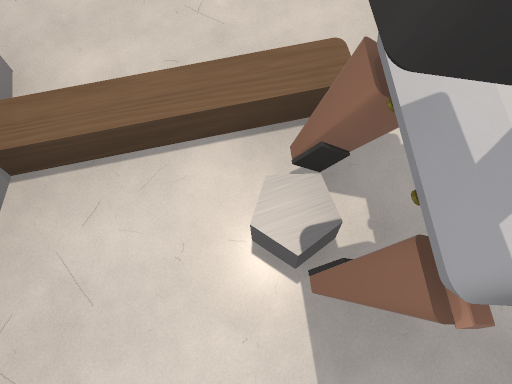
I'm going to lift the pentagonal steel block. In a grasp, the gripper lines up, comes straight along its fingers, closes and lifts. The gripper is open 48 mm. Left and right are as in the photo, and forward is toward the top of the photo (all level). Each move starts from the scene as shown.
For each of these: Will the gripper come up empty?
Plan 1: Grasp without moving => No.
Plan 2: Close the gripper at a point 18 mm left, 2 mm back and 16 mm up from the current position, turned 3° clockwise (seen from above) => Yes.
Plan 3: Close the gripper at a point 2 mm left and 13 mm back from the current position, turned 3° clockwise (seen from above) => Yes.
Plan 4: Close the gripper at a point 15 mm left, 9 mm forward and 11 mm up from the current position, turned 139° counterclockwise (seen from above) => Yes.
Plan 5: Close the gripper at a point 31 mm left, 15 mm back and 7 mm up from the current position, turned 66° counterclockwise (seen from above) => Yes.
